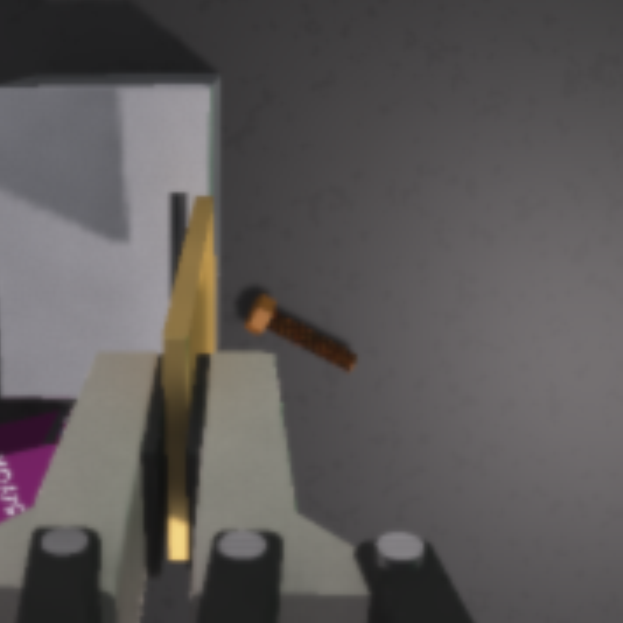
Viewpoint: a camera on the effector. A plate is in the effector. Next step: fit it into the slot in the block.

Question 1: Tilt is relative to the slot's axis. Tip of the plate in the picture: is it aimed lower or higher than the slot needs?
higher

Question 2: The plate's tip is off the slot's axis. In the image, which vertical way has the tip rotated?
Up

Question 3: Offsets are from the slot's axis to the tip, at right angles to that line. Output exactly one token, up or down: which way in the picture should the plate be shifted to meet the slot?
down

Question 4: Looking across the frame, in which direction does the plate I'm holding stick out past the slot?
To the right.
